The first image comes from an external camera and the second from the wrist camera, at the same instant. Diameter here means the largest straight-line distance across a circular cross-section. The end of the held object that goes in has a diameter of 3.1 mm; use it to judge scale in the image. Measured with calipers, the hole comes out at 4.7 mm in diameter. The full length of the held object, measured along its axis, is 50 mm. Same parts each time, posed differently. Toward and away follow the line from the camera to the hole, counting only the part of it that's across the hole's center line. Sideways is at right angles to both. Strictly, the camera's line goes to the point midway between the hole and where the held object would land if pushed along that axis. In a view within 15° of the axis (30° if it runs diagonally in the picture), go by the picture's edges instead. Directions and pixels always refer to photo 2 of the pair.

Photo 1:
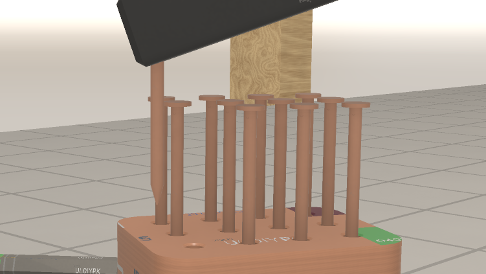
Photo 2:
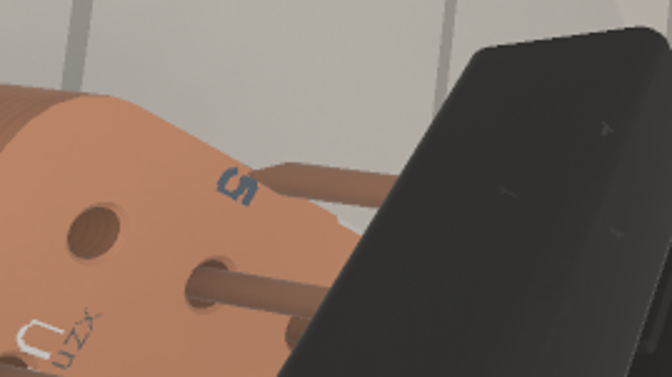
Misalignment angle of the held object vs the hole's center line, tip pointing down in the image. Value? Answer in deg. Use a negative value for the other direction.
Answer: 0

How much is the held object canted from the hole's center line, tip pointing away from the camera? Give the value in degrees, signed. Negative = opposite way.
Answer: 0

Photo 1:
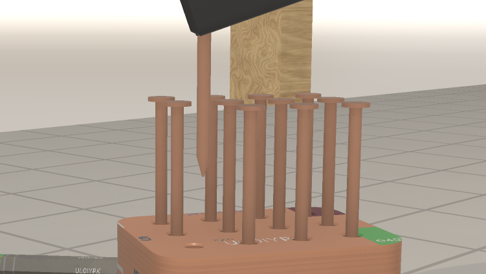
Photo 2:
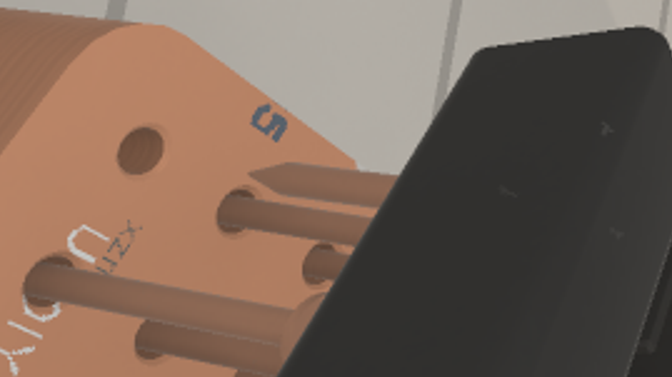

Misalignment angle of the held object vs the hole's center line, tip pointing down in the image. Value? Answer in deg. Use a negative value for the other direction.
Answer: +1

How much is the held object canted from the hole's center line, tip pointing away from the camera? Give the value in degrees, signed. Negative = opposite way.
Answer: +1

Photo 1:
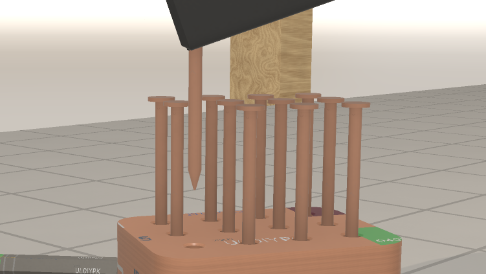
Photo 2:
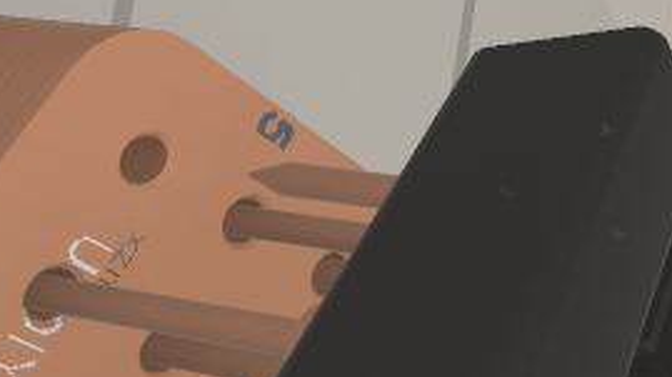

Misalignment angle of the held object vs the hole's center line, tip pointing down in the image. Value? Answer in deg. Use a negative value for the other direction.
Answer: 0

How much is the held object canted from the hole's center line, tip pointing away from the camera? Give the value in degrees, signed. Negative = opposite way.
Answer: 0

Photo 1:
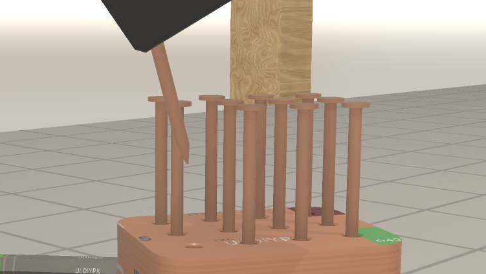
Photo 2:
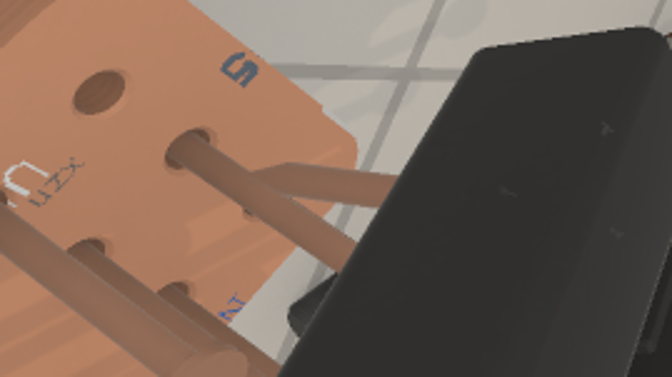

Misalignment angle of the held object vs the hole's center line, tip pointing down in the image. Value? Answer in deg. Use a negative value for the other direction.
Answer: +17

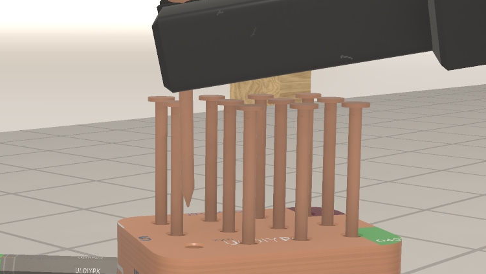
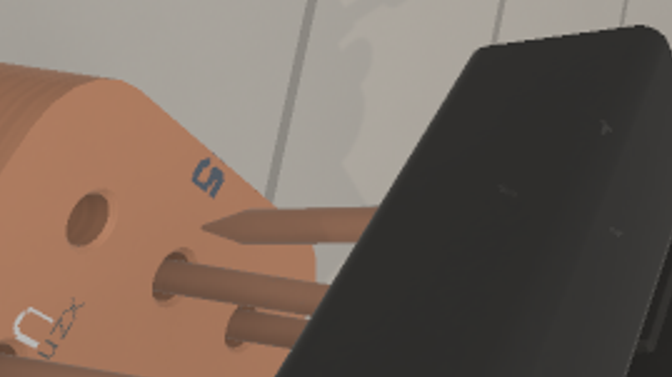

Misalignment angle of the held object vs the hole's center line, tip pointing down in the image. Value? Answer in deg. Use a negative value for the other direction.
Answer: +8

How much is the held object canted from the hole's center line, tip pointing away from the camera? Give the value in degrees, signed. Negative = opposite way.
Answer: +9
